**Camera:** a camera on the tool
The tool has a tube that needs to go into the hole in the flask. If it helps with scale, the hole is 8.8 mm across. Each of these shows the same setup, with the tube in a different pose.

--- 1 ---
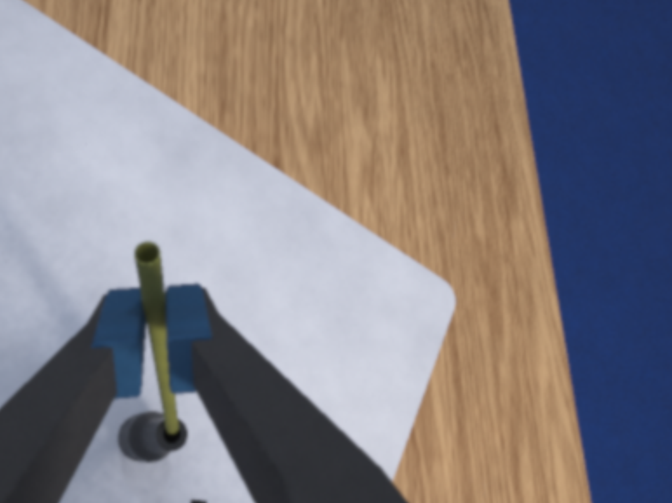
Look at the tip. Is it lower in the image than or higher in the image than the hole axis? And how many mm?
3 mm higher
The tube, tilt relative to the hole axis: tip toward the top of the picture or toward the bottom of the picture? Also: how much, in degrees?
11 degrees down
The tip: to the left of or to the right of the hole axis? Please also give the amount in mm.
0 mm
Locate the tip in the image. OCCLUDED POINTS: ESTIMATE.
[172, 426]
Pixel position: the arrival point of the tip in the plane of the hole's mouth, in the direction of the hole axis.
[171, 426]

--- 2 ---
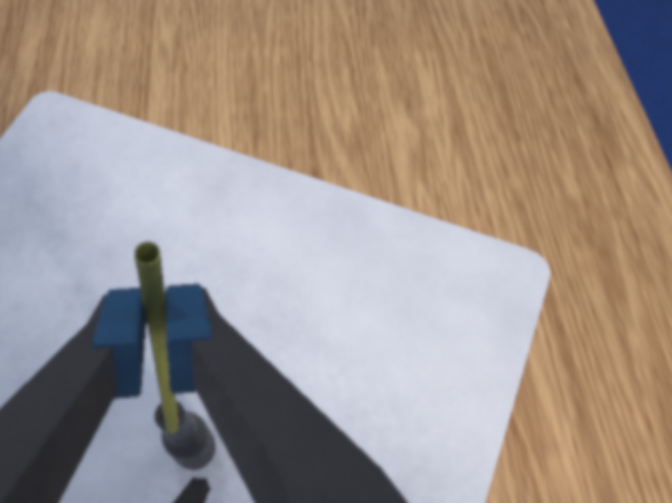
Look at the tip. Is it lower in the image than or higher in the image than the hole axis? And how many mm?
8 mm lower
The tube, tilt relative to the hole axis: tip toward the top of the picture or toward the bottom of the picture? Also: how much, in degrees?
1 degree down
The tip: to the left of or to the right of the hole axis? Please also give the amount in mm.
3 mm right
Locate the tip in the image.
[172, 426]
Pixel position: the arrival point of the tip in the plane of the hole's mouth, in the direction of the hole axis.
[175, 431]

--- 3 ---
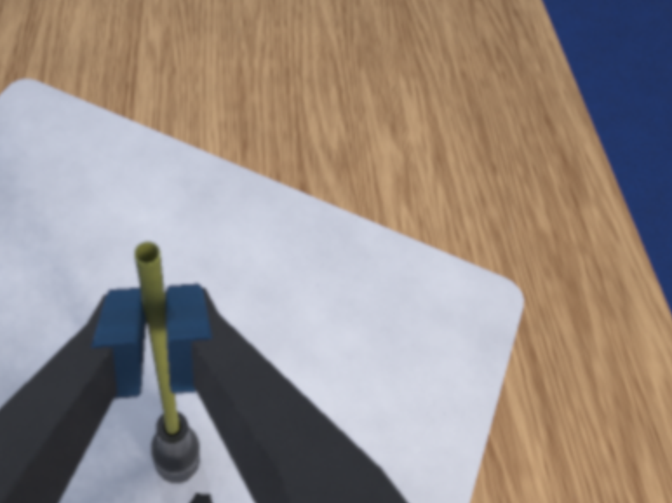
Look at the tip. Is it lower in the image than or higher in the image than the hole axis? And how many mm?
0 mm
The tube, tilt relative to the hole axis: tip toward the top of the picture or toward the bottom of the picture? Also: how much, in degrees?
0 degrees
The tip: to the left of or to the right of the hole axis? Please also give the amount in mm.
0 mm
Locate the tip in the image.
[172, 426]
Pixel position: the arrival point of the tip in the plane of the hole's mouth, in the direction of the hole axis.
[172, 426]

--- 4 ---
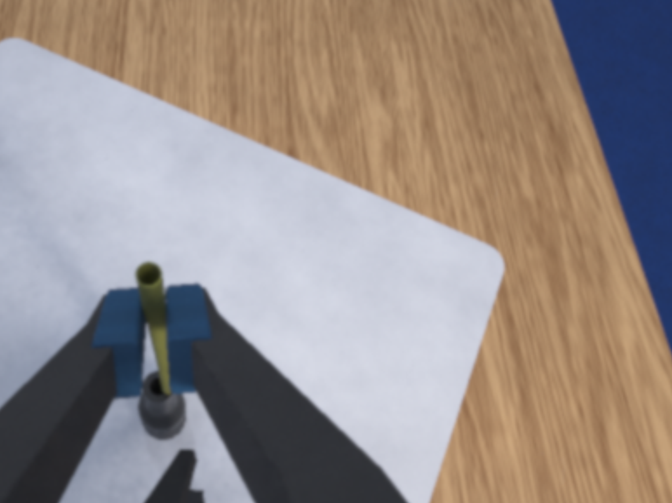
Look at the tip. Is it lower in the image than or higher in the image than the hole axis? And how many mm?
1 mm lower
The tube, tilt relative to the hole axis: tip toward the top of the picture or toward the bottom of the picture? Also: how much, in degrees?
4 degrees up
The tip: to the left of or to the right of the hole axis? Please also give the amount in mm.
5 mm right
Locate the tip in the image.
[169, 387]
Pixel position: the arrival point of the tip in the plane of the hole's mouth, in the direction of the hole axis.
[169, 388]

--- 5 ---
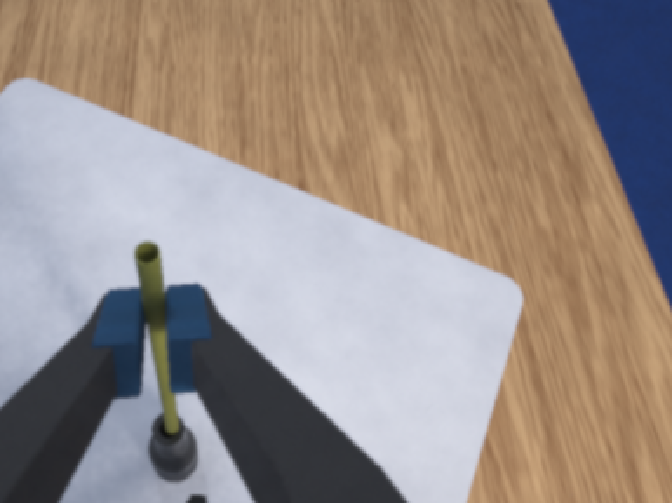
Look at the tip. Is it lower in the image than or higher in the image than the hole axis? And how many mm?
0 mm
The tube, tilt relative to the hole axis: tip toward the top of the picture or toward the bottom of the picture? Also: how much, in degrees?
1 degree down
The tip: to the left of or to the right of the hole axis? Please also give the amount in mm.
2 mm right
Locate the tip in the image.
[172, 426]
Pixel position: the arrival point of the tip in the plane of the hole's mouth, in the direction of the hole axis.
[172, 428]

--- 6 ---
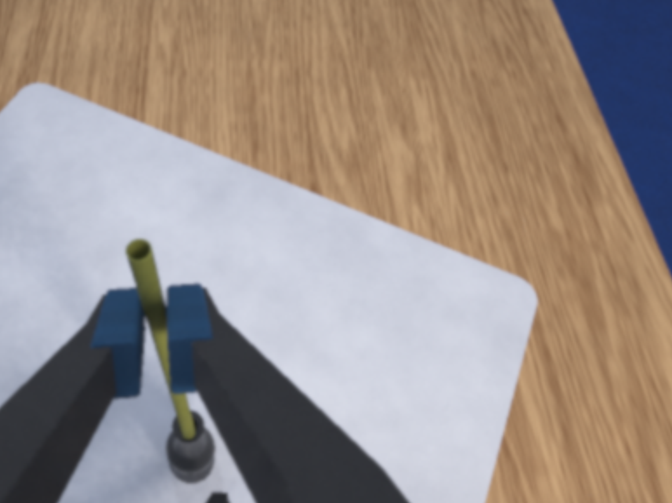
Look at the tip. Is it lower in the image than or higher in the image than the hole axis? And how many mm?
3 mm lower
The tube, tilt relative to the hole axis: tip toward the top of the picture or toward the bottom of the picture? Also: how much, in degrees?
1 degree down
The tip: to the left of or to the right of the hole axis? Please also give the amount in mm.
0 mm
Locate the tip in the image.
[188, 432]
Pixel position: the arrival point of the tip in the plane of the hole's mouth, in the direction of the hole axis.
[188, 433]

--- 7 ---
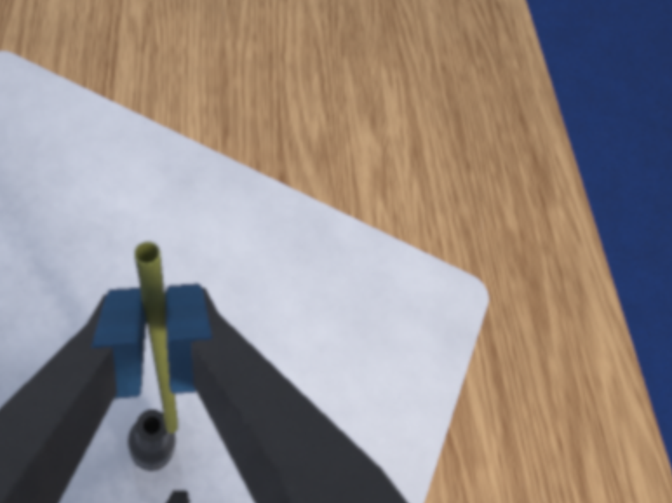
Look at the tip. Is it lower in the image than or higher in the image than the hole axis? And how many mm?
2 mm lower
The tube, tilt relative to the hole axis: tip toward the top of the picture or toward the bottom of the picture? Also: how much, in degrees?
4 degrees down
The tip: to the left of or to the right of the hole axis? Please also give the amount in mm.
10 mm right
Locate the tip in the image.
[172, 426]
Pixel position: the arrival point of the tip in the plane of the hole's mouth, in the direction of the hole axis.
[171, 429]

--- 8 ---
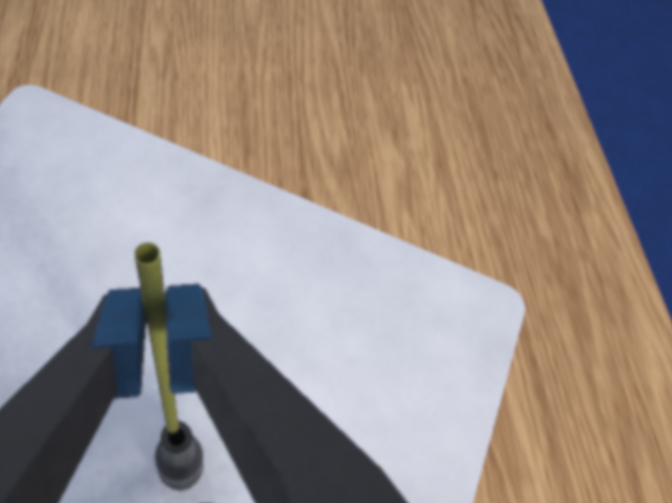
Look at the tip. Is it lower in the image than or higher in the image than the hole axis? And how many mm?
4 mm higher
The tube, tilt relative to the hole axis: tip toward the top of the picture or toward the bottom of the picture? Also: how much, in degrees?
0 degrees
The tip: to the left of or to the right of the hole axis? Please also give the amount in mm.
2 mm left
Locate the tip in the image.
[172, 425]
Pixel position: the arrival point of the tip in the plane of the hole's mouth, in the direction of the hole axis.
[172, 427]
